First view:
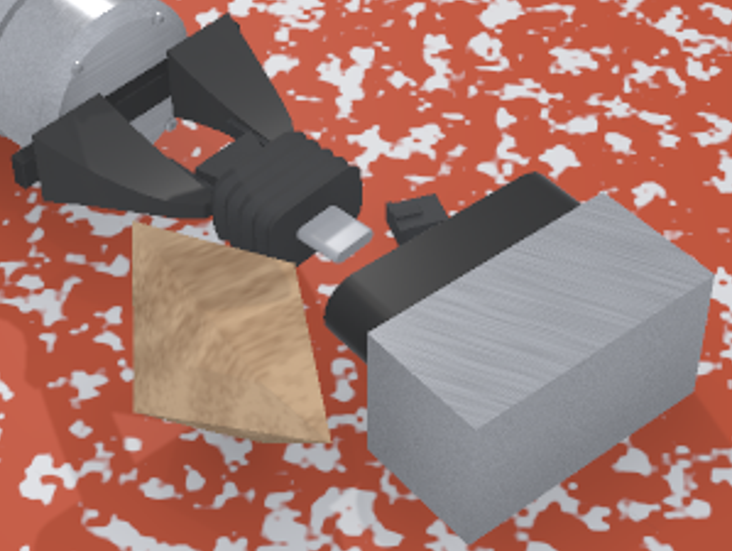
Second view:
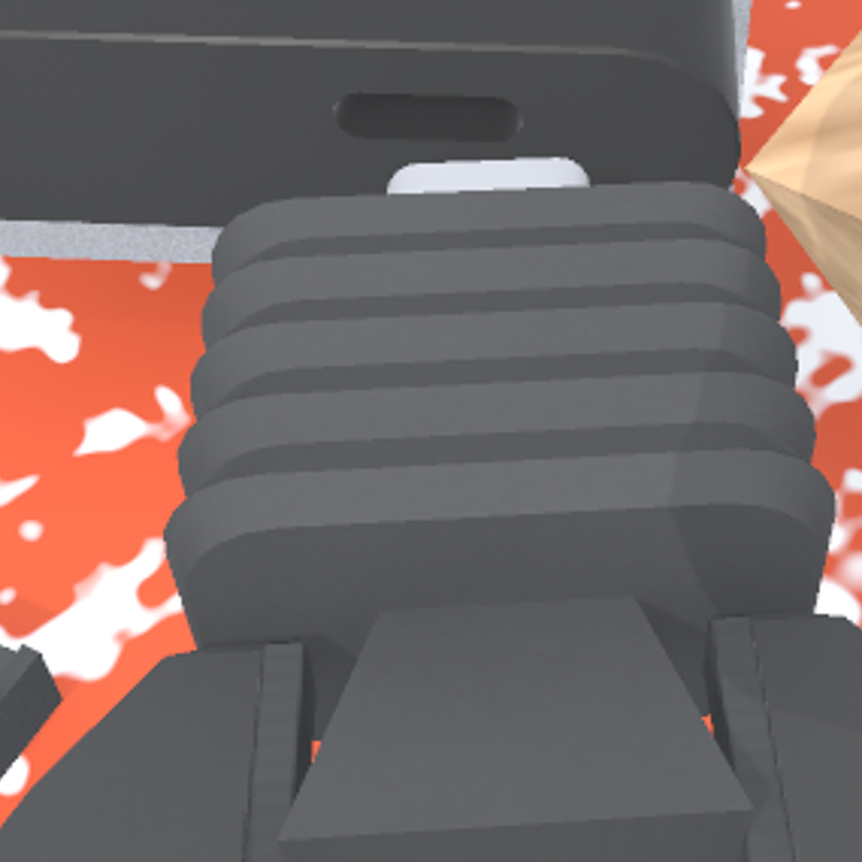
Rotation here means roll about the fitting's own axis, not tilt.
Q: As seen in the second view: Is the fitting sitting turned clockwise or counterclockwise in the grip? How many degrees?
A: 0.0°
